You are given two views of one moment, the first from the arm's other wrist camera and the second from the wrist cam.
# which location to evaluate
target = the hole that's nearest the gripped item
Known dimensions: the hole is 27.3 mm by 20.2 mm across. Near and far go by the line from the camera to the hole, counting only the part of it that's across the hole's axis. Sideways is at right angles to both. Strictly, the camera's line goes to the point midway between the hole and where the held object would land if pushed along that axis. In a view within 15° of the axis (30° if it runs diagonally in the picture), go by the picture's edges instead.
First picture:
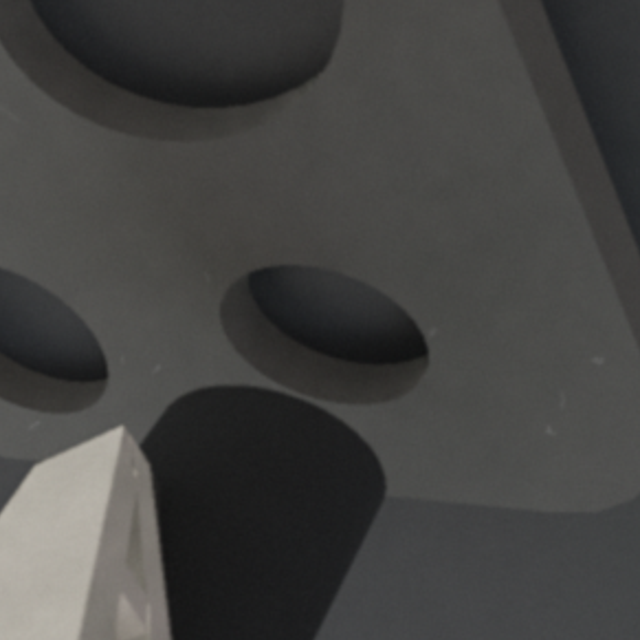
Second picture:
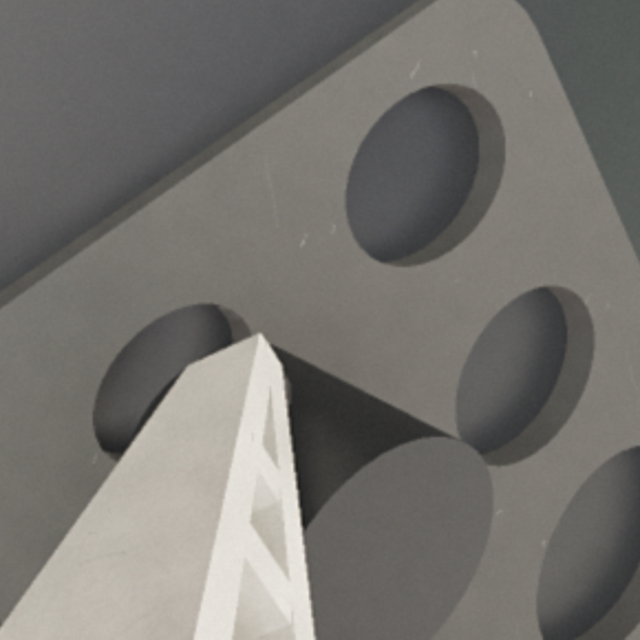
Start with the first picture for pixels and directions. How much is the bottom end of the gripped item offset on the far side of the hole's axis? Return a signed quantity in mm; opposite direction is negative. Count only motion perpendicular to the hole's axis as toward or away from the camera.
-2.5

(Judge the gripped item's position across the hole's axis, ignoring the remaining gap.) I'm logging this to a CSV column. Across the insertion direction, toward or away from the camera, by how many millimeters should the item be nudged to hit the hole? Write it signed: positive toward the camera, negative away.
-2.5

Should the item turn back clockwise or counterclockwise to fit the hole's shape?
clockwise

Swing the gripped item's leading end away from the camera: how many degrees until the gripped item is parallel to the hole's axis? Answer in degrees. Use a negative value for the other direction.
-4

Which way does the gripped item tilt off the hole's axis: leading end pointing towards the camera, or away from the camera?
Away
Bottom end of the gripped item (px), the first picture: (265, 461)
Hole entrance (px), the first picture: (318, 336)
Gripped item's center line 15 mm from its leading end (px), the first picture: (193, 576)
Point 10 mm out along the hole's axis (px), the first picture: (276, 397)
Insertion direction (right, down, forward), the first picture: [0.53, -0.54, 0.65]
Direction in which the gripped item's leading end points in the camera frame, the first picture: [0.49, -0.51, 0.70]
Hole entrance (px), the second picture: (177, 383)
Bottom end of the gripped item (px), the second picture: (217, 432)
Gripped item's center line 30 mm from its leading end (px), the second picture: (346, 530)
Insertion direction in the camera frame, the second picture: [-0.53, 0.03, 0.85]
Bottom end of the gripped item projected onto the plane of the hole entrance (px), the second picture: (156, 398)
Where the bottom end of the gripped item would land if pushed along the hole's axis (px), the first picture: (345, 339)
